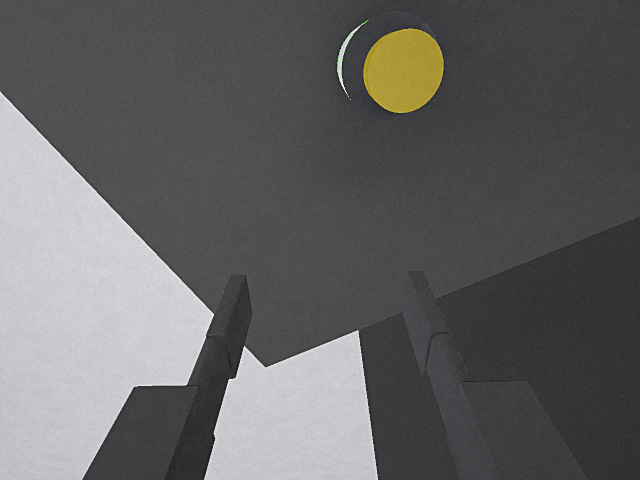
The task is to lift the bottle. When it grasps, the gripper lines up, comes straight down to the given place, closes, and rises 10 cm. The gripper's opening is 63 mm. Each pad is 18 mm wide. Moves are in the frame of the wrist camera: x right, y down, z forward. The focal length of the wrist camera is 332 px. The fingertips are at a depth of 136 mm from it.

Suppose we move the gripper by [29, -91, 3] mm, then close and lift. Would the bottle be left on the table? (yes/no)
no

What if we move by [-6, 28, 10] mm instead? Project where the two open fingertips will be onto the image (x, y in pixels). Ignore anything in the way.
[240, 355] and [383, 353]

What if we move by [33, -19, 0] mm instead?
[329, 248] and [484, 244]

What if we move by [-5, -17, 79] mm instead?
[267, 248] and [364, 245]

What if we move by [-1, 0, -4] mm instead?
[245, 296] and [404, 293]
